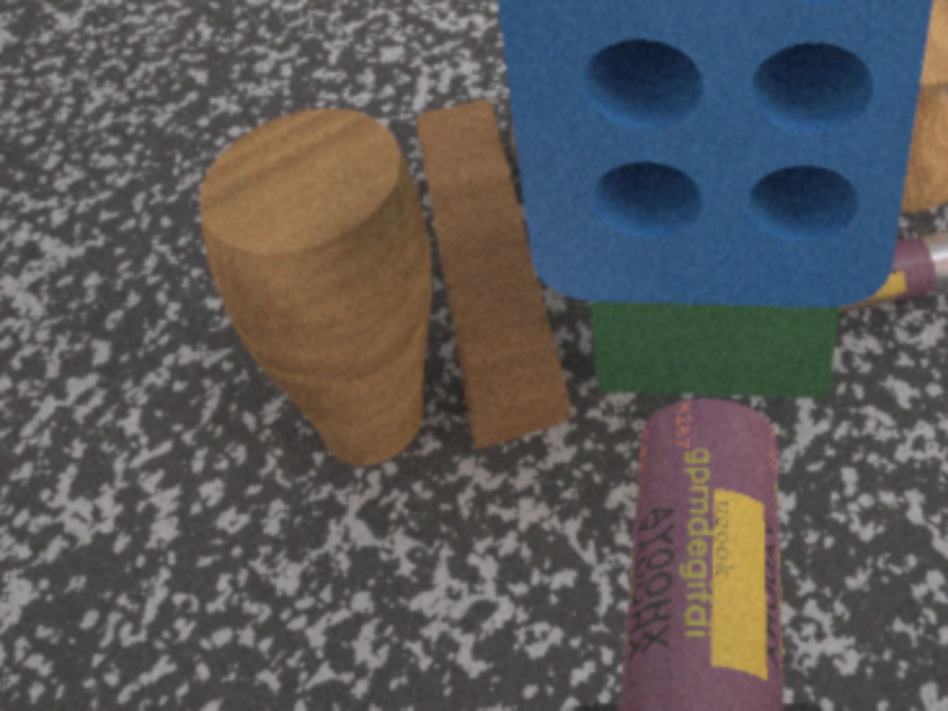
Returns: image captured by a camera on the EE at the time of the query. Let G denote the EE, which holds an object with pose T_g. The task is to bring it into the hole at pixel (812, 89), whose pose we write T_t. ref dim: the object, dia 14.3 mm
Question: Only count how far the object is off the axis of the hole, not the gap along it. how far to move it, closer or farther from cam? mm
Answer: closer, 16.1 mm
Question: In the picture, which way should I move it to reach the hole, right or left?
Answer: right
